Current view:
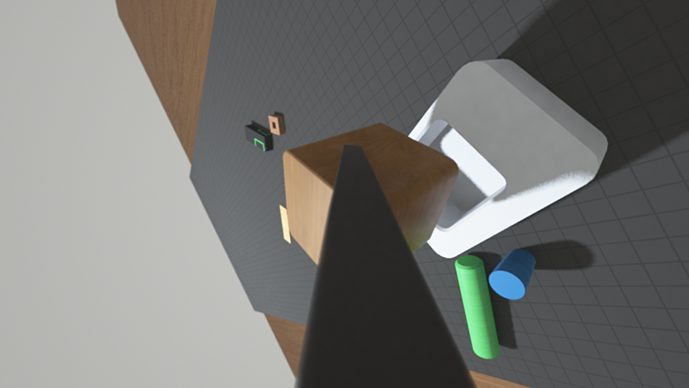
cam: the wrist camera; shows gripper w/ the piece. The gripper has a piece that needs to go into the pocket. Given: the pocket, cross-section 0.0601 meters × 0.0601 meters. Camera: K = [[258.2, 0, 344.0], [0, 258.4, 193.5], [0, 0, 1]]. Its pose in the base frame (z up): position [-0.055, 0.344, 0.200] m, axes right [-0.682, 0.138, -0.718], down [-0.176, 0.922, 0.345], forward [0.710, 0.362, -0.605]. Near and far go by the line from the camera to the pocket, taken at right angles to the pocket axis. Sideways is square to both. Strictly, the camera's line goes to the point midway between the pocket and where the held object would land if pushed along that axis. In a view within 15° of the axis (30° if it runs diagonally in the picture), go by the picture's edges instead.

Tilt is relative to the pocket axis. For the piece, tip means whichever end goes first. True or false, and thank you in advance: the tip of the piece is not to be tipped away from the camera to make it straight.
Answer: False
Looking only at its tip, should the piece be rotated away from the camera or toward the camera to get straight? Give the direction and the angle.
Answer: Away from the camera, 4°
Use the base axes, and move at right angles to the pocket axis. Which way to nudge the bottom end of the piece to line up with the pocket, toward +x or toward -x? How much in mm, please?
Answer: -x, 5.9 mm
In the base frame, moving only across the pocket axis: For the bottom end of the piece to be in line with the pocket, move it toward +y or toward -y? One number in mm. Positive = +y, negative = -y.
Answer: +8.4
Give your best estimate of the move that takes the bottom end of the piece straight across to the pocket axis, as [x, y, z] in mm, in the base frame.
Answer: [-5.9, 8.4, 0.0]
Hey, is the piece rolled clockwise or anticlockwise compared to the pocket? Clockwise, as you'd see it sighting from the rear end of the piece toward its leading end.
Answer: anticlockwise
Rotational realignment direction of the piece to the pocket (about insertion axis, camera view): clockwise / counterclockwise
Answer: clockwise
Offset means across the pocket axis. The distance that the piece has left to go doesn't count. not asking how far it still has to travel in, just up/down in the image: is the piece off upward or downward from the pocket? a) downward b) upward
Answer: b
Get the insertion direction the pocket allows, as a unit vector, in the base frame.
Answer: [0.00, 0.00, -1.00]
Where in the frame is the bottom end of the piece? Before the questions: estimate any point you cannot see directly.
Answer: [402, 182]
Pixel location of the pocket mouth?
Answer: [440, 178]
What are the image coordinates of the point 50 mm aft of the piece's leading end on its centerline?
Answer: [339, 215]
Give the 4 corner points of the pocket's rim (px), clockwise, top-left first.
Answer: [437, 115], [510, 186], [442, 232], [390, 173]
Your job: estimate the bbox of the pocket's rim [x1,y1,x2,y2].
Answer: [390, 115, 510, 232]
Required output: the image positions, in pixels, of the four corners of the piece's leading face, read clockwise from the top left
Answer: [376, 120], [461, 164], [427, 242], [364, 194]
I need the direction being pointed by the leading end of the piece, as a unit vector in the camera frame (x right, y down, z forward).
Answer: [0.76, -0.35, 0.54]
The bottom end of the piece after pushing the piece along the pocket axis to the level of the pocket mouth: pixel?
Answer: [432, 166]
